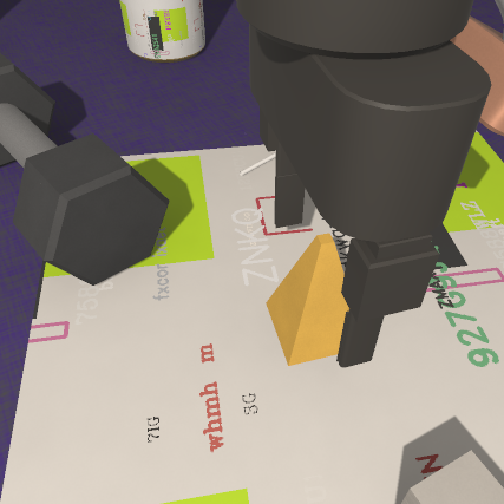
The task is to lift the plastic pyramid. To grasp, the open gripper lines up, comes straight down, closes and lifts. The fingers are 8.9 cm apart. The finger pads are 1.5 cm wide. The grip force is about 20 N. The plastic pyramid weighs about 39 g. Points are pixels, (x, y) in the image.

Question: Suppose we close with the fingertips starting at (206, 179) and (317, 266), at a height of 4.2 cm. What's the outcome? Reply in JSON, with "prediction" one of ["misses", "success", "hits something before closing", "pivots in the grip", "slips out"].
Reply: {"prediction": "hits something before closing"}
